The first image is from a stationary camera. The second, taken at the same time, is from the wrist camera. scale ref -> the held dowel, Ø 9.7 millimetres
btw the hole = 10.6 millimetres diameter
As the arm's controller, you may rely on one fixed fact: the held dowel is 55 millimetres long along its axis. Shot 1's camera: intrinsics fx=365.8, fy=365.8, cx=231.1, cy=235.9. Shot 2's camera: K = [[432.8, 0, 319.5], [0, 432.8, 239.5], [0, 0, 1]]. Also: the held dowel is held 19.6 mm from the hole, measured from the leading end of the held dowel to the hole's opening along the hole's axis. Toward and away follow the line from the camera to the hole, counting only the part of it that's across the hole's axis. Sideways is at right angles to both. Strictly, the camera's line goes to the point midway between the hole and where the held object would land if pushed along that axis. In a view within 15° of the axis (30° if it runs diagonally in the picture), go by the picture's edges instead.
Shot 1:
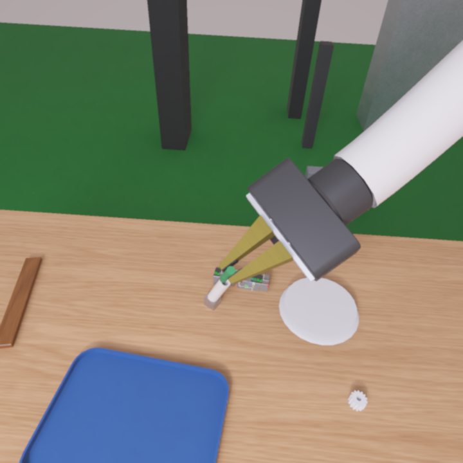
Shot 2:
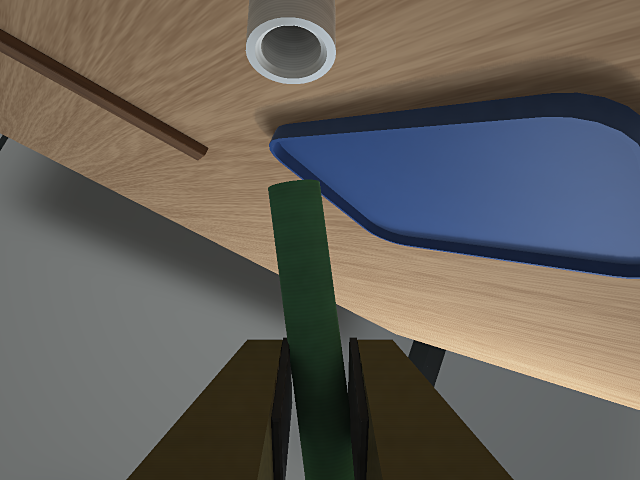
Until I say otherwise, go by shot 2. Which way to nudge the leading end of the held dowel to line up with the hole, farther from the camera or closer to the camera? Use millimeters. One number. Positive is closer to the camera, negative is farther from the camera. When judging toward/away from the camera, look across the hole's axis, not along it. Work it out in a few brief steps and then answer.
Shot 2: tip at (293, 185), hole at (291, 53)
Shot 1: tip at (223, 279), hole at (225, 281)
Let g be the gap along the axis, d the offset away from shot 2's camera, and s the offset to the right in shot 2
s ≈ 1.1 mm
In shot 2 it looks 22.5 mm out along the axis: 0.73 g + 0.68 d - 0.01 s = 22.5
In shot 1 it looks 0.9 mm out along the axis: 0.54 g - 0.77 d - 0.35 s = 0.9
Solving: g = 19.6 mm, d = 12.1 mm
Final answer: 12.1

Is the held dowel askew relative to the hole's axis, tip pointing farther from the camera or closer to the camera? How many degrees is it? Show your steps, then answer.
If it were straight, the held dowel would be seen about 63° from end-on
It's seen about 80° from end-on
Its tail end leans 80 - 63 = 17° farther from the camera, so its tip points closer to the camera
Final answer: closer, 17°

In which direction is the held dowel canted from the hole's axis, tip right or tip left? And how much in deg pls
left, 9°

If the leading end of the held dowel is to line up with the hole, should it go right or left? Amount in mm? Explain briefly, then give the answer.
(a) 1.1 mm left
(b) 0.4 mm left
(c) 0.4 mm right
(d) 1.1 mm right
Tip at (293, 185), hole at (291, 53)
Gap along the axis ≈ 19.6 mm
Pushed straight in, it lands at (295, 98)
Its miss has a component of 5.9 px right
Scale that way ≈ 5.32 px/mm
Offset = 5.9 / 5.32 = 1.1 mm
Final answer: a
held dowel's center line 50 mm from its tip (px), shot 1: (230, 271)
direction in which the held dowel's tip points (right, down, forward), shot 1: [-0.18, 0.29, 0.94]
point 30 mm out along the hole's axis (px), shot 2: (286, 211)
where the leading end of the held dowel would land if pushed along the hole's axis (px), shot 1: (218, 285)
